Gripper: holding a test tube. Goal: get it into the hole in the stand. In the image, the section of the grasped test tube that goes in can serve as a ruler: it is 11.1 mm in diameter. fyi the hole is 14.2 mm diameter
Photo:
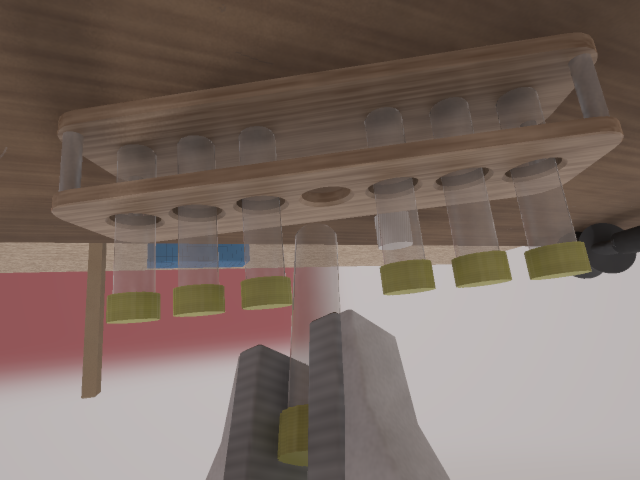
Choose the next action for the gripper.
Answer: Tilt the test tube's tail end 3.6° right and 26.7° away from the camera, pivoting on its tip. Move the test tube 3.9 mm right and 5.7 mm away from the camera. Then push it straight in.
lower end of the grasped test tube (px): (316, 235)
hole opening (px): (326, 197)
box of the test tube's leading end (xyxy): [297, 223, 334, 247]
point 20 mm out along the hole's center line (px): (333, 265)
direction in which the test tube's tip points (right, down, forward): [-0.01, -0.76, 0.65]
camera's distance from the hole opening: 11.1 cm
